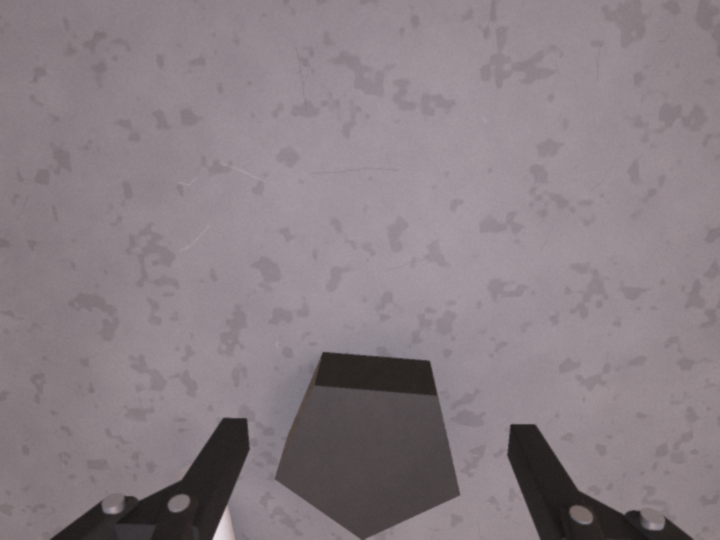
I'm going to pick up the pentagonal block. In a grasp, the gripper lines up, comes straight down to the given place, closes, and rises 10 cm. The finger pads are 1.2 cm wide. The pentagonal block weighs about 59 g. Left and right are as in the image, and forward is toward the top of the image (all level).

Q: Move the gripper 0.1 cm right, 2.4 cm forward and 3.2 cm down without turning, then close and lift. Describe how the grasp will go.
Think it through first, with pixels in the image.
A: Open fingertips: (270, 319) and (493, 322)
Their height above the table: 0.5 cm
Way in: clear.
Between the pads: nothing. They close 0.9 cm to the side of it.
Answer: The fingers miss it, and close on air.
